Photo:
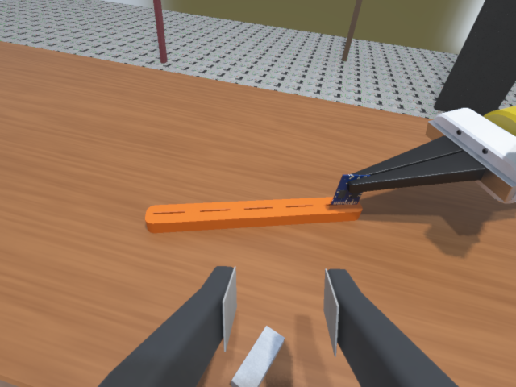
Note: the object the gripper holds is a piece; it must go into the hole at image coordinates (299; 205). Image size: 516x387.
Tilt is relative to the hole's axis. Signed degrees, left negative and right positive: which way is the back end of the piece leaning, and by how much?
+3°
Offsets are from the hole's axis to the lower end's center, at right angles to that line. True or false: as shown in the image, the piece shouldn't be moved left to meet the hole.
False
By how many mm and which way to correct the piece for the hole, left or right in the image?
42.3 mm left
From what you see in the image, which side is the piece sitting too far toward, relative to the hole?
The right
